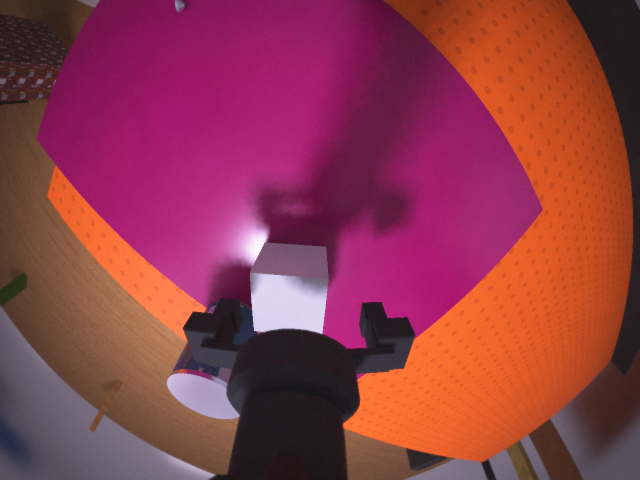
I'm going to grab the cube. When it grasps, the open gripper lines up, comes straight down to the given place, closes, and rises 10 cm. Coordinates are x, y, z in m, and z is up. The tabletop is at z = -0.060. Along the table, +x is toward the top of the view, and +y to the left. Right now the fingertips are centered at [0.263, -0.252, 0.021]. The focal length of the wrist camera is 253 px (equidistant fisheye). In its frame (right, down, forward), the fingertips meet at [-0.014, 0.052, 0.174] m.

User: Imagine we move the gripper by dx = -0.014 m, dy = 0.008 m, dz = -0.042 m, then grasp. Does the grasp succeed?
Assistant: Yes.

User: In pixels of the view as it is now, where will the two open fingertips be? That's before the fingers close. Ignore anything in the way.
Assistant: [247, 293] and [343, 296]

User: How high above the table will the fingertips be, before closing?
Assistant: 0.039 m

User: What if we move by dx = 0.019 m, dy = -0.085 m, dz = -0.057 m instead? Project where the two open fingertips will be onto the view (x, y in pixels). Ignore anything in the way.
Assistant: [350, 253] and [439, 254]

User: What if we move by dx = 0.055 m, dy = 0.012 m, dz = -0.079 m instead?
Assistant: [244, 208] and [337, 209]
